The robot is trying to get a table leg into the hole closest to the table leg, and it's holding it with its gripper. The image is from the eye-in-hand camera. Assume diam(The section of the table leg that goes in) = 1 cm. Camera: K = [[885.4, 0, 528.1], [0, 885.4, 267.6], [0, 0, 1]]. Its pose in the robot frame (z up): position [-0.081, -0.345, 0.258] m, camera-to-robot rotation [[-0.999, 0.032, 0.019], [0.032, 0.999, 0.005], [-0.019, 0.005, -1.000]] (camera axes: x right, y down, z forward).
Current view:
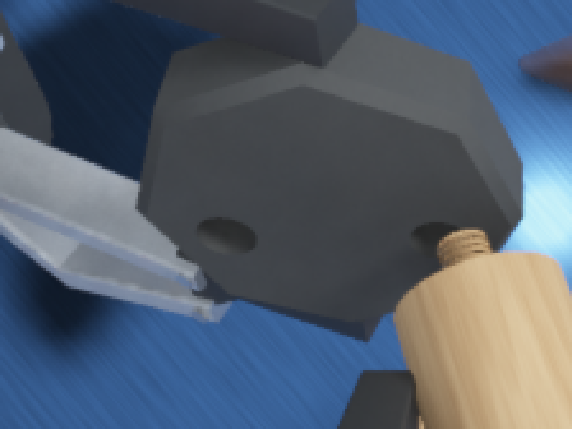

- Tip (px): [461, 242]
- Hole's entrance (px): [438, 240]
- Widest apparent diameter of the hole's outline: 59 px
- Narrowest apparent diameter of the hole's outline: 36 px
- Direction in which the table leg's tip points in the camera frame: [-0.31, -0.85, 0.43]
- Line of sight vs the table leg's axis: 62°
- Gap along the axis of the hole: 1.6 mm
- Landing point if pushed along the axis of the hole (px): [461, 236]

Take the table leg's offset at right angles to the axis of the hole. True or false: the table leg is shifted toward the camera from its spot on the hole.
True

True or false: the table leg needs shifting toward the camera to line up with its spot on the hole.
False

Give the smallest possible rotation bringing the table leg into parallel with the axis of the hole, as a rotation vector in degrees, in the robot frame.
[10, 10, -14]

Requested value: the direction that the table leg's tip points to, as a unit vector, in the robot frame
[0.29, -0.86, -0.43]

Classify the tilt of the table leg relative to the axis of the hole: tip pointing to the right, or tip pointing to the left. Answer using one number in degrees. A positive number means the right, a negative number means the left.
-18

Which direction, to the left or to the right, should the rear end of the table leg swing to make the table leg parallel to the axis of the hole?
Left

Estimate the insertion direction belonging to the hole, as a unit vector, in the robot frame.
[0.00, -0.80, -0.60]

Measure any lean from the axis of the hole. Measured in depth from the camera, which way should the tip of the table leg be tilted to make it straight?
Away from the camera

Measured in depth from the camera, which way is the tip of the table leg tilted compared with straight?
Toward the camera

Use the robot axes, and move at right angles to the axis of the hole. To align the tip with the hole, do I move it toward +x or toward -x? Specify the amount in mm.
+x, 4.4 mm

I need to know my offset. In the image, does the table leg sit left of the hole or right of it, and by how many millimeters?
Right of it, 4.2 mm

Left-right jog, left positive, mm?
4.2 mm
